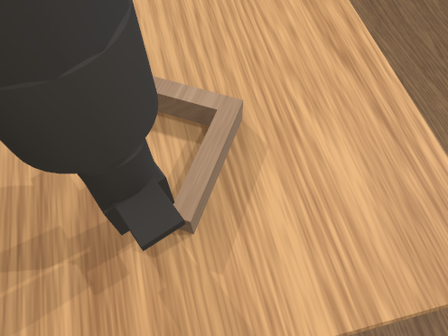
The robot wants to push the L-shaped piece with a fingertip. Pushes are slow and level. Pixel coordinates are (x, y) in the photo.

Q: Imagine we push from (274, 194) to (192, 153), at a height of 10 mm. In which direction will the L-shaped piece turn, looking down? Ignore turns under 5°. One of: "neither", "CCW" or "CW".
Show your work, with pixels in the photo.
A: In the photo, it goes mostly left.
The center of mass is at (189, 130).
The push's line passes below the center of mass.
Pushing left, below the center of mass, turns it clockwise.
Answer: CW
